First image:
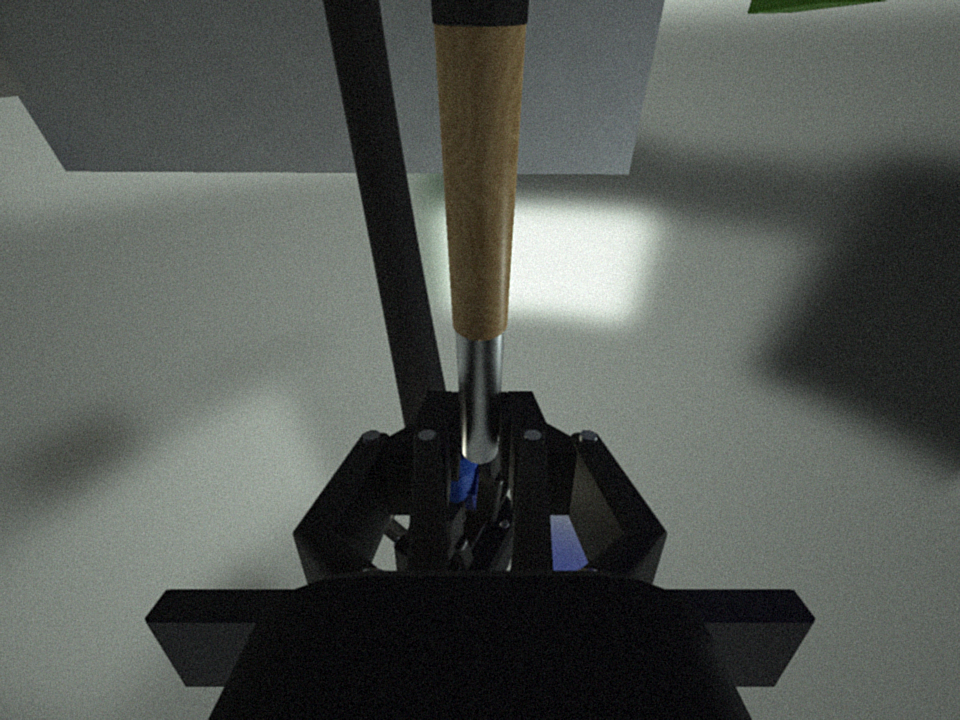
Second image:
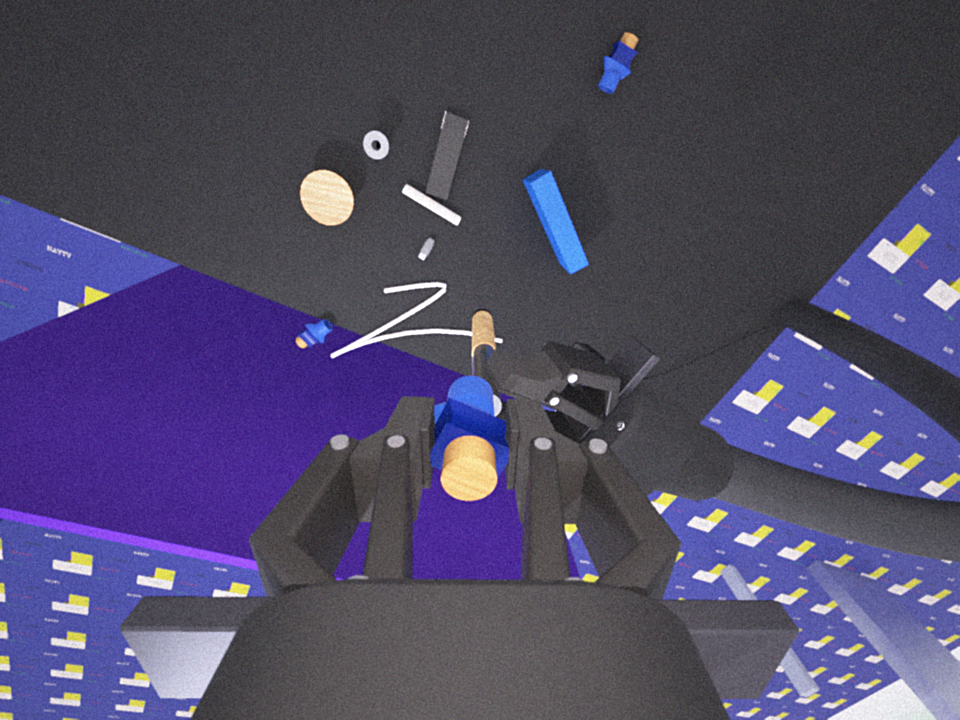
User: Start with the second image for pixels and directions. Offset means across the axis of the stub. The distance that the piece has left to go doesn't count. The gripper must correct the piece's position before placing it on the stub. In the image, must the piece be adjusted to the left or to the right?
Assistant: To the right
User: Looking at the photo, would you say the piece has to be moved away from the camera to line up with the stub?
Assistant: Yes
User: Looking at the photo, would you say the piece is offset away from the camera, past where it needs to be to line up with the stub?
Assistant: No
